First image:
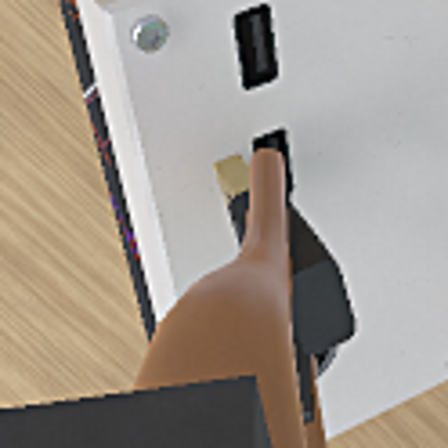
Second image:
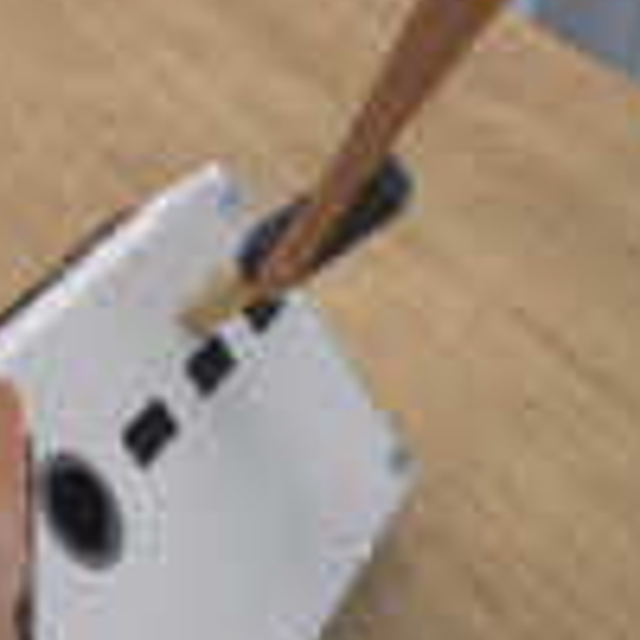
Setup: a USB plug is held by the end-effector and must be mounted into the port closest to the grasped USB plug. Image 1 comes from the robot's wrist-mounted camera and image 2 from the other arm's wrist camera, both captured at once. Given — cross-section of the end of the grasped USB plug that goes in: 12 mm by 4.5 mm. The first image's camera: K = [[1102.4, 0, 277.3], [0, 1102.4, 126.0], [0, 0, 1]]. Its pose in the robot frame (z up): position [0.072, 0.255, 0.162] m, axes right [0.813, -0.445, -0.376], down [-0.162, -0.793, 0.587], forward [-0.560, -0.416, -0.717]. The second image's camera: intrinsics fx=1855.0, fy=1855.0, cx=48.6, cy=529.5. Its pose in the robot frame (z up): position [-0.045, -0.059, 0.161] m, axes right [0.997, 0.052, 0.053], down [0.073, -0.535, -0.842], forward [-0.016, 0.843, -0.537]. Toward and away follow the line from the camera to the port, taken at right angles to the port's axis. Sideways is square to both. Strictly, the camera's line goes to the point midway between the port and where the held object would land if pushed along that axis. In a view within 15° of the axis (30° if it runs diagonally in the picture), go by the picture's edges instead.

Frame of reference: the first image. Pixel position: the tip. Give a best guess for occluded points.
[235, 188]

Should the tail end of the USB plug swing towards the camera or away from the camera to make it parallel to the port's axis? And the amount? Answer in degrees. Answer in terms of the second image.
8° towards

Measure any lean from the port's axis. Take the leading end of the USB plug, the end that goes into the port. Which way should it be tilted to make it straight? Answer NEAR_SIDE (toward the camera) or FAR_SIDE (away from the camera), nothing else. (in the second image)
FAR_SIDE

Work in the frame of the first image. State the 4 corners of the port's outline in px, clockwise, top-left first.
[254, 141], [283, 129], [291, 191], [263, 202]

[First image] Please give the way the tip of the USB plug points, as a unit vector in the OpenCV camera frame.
[-0.35, -0.40, 0.85]

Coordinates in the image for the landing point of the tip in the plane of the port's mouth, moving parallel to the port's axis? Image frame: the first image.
[231, 183]

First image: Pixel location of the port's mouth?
[273, 166]

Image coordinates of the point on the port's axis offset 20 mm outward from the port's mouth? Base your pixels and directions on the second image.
[323, 305]

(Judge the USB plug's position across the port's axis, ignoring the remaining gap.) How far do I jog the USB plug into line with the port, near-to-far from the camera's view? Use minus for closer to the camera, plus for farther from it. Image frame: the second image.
+1.2 mm

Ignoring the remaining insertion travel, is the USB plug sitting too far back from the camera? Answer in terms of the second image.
No.

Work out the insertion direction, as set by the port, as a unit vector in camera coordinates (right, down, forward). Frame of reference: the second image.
[-0.72, 0.35, 0.60]

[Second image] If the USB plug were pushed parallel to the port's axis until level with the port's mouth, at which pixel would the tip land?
[182, 321]

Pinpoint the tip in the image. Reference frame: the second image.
[191, 316]

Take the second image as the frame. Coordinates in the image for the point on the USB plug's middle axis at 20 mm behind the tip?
[303, 236]

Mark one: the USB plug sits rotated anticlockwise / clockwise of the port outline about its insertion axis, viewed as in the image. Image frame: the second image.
anticlockwise

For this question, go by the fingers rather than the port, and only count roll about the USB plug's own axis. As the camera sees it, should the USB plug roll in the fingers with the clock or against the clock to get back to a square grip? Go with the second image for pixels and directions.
with the clock

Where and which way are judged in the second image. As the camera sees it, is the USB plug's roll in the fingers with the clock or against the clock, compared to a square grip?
against the clock

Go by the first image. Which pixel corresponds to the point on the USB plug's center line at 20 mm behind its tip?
[281, 252]

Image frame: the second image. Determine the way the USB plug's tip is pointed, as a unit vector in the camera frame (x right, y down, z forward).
[-0.72, 0.48, 0.49]

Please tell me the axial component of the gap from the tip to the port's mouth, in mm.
1.7

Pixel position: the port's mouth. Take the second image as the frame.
[210, 364]

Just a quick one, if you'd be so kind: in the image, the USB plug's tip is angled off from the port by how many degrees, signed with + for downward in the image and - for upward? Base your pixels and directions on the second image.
+6°

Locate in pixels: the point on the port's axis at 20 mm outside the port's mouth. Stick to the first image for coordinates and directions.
[334, 238]

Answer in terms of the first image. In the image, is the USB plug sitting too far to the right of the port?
No

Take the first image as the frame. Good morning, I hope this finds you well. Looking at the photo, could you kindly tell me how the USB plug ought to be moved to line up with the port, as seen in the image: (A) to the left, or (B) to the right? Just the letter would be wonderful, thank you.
B
